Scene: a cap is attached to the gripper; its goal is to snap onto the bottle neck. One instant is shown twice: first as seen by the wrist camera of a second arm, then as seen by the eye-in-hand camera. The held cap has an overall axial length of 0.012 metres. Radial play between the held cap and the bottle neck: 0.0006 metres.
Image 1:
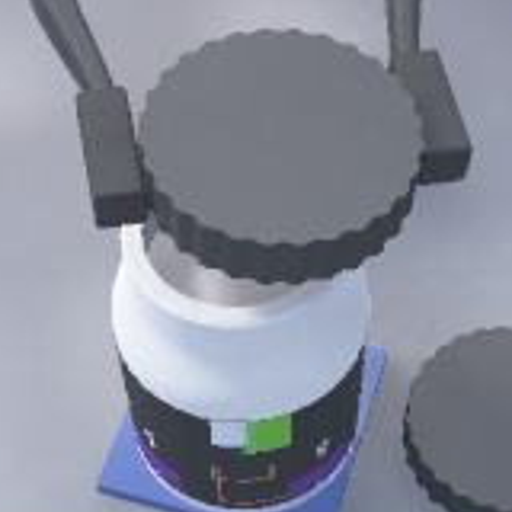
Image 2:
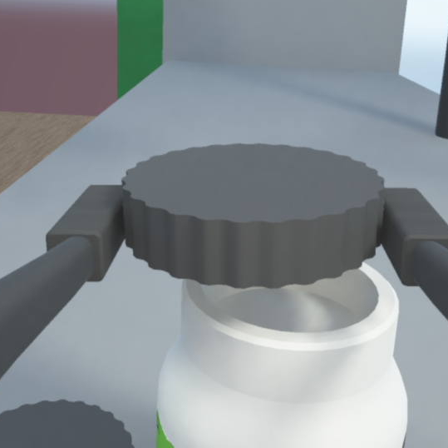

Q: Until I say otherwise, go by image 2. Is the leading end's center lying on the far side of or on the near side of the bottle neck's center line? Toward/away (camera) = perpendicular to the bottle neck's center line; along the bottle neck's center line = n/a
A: near side

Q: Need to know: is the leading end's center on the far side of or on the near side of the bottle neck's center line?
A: near side

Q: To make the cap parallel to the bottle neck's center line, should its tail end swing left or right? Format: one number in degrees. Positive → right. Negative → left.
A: +2.7

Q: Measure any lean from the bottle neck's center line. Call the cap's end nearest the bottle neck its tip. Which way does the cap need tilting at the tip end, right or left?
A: Left
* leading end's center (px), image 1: [278, 173]
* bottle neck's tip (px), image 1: [236, 228]
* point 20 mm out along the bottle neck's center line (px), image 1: [233, 160]
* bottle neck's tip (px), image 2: [289, 283]
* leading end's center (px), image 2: [252, 227]
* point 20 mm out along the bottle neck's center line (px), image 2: [296, 195]
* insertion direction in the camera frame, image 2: [-0.05, 0.97, 0.25]
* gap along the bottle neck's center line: 13 mm
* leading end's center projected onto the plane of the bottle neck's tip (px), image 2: [248, 283]
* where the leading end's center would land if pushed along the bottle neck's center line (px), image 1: [278, 216]
